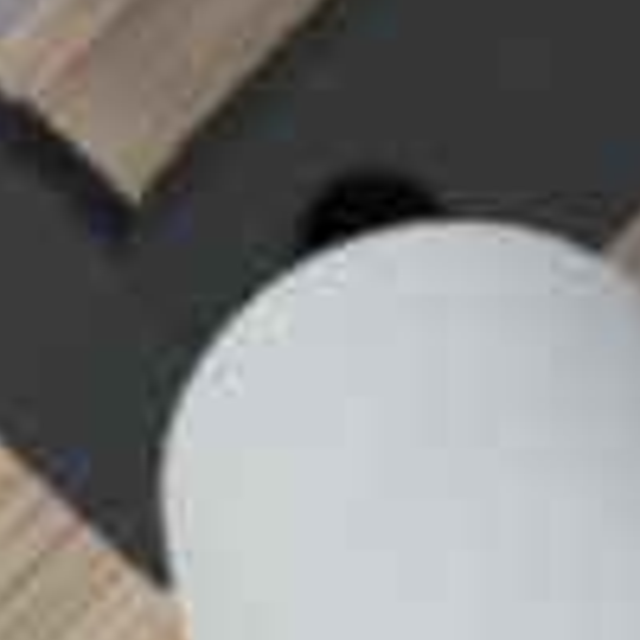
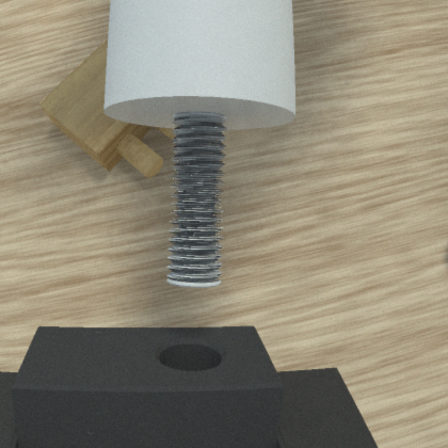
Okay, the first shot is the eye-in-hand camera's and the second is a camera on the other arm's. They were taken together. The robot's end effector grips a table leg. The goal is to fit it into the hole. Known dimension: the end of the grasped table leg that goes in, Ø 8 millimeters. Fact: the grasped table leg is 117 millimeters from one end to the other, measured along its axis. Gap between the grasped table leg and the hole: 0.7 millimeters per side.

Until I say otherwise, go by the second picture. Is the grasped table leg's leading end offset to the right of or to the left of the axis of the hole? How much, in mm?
0.1 mm right
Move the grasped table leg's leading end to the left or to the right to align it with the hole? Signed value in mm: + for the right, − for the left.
-0.1
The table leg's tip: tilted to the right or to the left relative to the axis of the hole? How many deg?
1 degree left
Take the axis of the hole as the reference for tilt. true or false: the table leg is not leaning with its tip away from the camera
true
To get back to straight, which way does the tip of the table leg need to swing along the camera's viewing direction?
Away from the camera
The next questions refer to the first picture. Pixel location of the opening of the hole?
(376, 255)
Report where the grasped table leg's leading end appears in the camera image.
(377, 300)
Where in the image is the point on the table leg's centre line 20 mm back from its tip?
(431, 453)
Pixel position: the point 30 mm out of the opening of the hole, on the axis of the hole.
(387, 388)
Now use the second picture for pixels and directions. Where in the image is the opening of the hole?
(190, 353)
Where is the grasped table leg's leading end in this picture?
(194, 283)
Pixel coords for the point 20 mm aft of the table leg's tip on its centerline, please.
(199, 142)
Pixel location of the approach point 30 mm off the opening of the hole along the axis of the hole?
(196, 150)
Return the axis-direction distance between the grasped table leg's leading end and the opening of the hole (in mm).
11.2
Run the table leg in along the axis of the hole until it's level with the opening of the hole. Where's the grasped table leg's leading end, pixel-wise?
(191, 353)
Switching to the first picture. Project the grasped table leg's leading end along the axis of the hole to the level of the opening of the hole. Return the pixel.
(374, 255)
